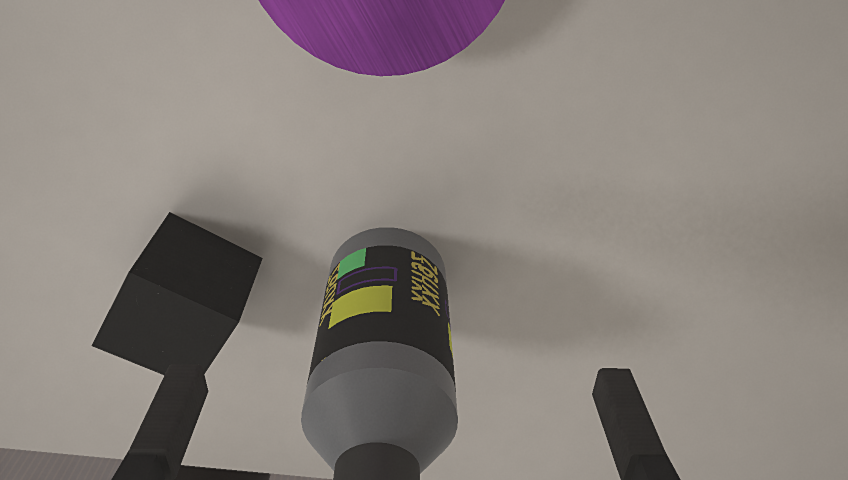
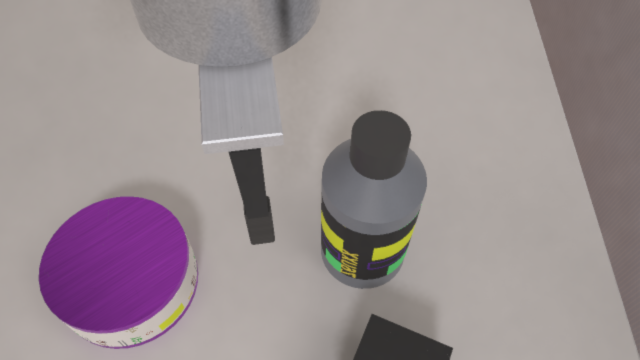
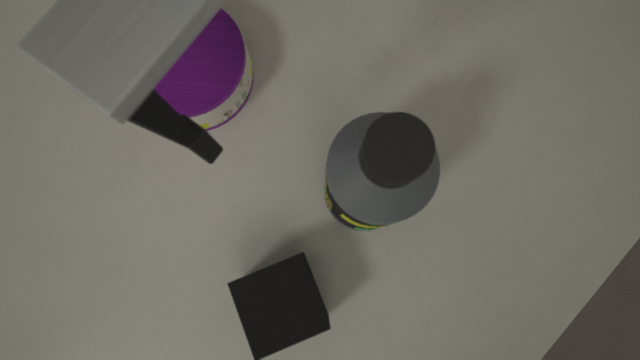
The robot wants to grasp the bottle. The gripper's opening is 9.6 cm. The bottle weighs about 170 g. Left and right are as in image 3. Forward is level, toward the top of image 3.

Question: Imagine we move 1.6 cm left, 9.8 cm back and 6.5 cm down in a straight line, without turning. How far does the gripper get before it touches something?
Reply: About 7.6 cm
